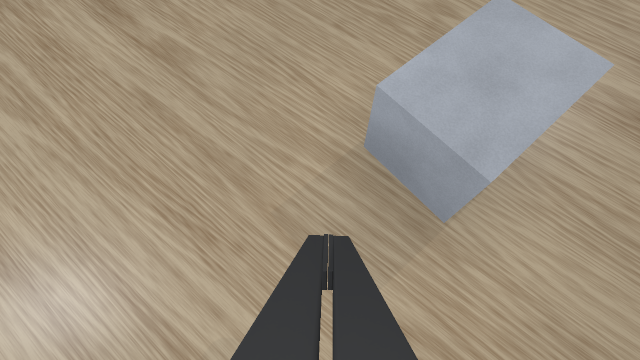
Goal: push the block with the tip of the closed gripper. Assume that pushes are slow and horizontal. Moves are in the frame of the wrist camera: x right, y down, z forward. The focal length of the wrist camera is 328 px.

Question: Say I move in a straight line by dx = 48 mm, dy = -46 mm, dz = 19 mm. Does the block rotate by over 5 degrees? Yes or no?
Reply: No
